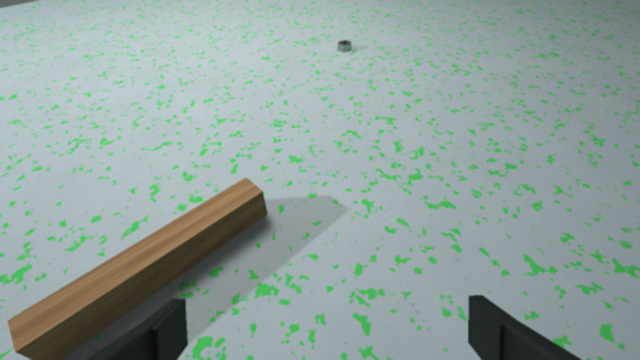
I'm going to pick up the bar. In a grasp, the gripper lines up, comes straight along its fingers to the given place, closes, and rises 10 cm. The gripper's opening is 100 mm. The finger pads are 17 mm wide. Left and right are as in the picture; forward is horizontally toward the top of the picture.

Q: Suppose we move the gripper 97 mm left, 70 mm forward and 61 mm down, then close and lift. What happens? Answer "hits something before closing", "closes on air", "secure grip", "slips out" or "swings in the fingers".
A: secure grip
